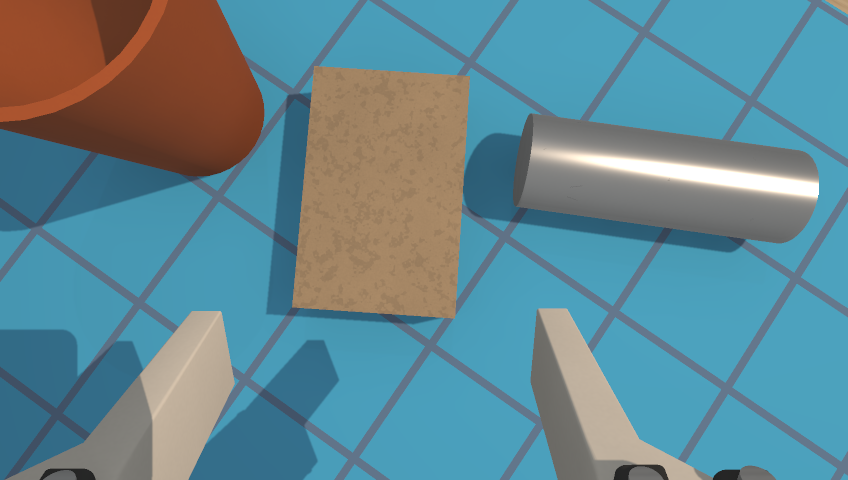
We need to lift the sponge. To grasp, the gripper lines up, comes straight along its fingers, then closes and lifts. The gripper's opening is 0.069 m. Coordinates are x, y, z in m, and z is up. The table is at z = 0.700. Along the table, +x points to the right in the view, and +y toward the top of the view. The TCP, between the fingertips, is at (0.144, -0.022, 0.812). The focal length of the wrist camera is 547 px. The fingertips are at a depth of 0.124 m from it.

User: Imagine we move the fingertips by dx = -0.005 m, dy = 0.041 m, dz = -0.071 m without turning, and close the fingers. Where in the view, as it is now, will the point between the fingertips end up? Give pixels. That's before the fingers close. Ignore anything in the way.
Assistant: (382, 214)

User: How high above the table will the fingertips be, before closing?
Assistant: 0.040 m

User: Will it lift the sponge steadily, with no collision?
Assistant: No
